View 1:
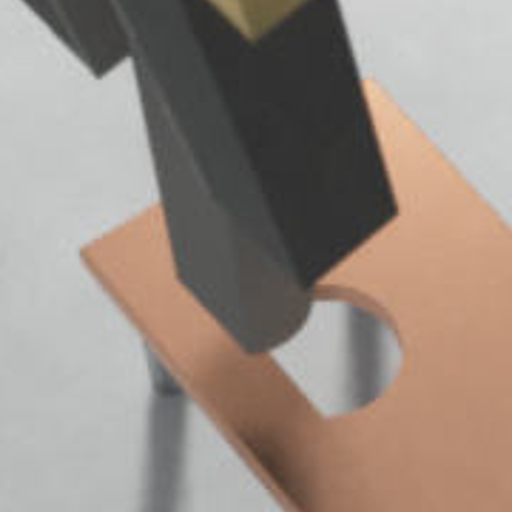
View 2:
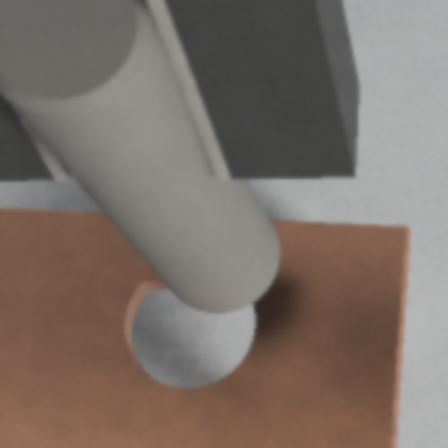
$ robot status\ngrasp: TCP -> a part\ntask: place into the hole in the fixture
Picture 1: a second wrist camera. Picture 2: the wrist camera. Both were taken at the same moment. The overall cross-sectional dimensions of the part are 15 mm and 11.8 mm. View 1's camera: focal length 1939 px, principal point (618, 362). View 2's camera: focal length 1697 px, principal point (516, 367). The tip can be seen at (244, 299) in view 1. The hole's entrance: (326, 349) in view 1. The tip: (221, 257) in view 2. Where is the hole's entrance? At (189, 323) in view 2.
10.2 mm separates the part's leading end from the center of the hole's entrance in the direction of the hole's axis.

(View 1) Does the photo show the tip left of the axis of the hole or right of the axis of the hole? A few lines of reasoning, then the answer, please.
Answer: Tip at (244, 299), hole at (326, 349)
Gap along the axis ≈ 10.2 mm
Pushed straight in, it lands at (250, 344)
Its miss has a component of 75.3 px left
Scale that way ≈ 8.96 px/mm
Offset = 75.3 / 8.96 = 8.4 mm
So: Left
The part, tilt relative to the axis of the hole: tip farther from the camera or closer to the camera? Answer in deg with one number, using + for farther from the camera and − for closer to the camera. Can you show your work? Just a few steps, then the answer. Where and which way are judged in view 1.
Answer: Tip at (244, 299)
10 mm back along its center line: (237, 252)
If it were straight, that would be at (238, 250)
The difference has a component of 1.0 px closer to the camera
At about 8.2 px/mm, that's 1.0 / 8.2 = 0.1 mm
Its tail end leans asin(0.1 / 10) = 1° that way, so its tip points farther from the camera
So: 1
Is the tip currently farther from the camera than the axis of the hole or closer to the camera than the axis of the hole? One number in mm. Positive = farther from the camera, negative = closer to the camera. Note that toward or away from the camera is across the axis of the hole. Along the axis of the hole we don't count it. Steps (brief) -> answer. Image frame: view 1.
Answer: View 1: tip at (244, 299), hole at (326, 349)
View 2: tip at (221, 257), hole at (189, 323)
Let g be the gap along the axis, d the offset away from view 1's camera, and s the offset to the right in view 1
s ≈ -8.4 mm
In view 1 it looks 5.8 mm out along the axis: 0.48 g + 0.88 d + 0.03 s = 5.8
In view 2 it looks 3.5 mm out along the axis: 0.3 g - 0.93 d - 0.2 s = 3.5
Solving: g = 10.2 mm, d = 1.3 mm
So: 1.3
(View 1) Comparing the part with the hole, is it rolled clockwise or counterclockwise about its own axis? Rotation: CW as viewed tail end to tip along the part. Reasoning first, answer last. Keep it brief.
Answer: Across its tip, its midline runs from (208, 325) to (280, 273)
Matched to the hole, that would run from (207, 323) to (282, 275)
So it's rolled about 3° counterclockwise
So: Counterclockwise
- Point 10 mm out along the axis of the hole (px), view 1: (324, 304)
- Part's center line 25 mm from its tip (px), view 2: (177, 194)
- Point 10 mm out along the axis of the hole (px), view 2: (173, 305)
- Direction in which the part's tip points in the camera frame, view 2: [0.02, 0.22, 0.98]
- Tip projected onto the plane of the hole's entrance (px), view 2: (236, 278)
